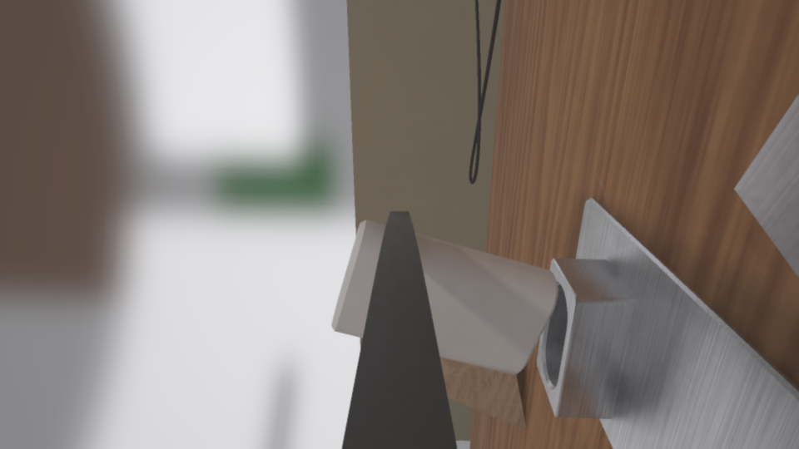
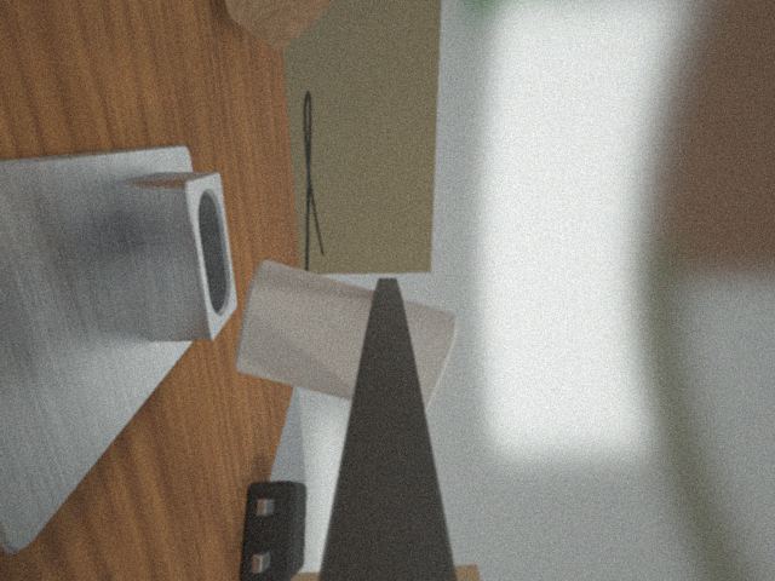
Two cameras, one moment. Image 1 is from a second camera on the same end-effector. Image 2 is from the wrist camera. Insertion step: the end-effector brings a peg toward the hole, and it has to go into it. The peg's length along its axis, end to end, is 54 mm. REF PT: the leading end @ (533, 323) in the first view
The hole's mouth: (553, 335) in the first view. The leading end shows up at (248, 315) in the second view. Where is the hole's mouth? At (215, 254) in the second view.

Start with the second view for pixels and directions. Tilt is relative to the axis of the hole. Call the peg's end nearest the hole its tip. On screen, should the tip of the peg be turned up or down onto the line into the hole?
down
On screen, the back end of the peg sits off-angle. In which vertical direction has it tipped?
Down
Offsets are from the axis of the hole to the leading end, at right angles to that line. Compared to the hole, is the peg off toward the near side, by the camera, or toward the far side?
Toward the near side, 8.1 mm.
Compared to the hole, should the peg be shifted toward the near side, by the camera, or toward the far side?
Toward the far side, 8.1 mm.
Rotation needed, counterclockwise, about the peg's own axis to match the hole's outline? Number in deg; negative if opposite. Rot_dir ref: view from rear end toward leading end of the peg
-1
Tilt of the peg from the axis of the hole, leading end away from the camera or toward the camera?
toward
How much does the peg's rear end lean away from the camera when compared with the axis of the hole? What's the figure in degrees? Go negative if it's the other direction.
3
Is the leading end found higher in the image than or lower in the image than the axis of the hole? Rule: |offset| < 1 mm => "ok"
lower
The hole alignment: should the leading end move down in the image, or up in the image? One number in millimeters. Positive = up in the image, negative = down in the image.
17.3
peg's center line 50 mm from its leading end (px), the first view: (360, 279)
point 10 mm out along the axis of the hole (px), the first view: (521, 335)
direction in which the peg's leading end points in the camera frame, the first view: [0.96, 0.26, 0.12]
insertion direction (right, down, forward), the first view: [1.00, 0.02, -0.05]
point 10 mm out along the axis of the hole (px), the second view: (251, 253)
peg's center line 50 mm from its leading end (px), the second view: (424, 363)
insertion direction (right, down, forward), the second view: [-1.00, 0.02, -0.05]
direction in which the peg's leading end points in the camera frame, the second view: [-0.96, -0.27, -0.10]
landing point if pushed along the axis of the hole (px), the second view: (207, 316)
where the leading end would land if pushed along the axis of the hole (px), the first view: (572, 324)
